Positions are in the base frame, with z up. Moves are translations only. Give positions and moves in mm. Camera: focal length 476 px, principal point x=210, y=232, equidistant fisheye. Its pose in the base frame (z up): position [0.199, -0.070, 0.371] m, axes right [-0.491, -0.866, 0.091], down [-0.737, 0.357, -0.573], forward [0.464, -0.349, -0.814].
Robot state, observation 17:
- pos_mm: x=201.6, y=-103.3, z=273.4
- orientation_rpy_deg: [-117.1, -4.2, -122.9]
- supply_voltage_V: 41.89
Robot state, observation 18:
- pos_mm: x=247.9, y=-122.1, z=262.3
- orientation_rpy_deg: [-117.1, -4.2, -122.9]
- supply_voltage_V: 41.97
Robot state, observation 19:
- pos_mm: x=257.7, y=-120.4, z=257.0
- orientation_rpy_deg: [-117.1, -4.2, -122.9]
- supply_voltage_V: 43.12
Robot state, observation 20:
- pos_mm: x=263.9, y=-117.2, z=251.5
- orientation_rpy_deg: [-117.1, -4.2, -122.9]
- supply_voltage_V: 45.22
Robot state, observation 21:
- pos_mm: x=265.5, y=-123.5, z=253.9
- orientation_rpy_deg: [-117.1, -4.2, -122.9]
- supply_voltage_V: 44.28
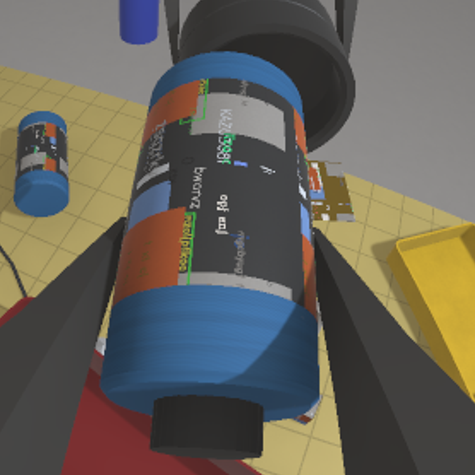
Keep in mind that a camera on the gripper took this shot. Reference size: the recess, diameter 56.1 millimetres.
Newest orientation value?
[-117.1, -4.2, -122.9]

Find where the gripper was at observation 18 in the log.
x=247.9, y=-122.1, z=262.3

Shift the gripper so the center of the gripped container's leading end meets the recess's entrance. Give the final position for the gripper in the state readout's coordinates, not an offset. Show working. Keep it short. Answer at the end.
Now at x=265.5, y=-123.5, z=253.9
Move by x=-4.5, y=-14.4, z=2.4
x: 265.5 - 4.5 = 261.0
y: -123.5 - 14.4 = -137.9
z: 253.9 + 2.4 = 256.3
Answer: x=261.0, y=-137.9, z=256.3
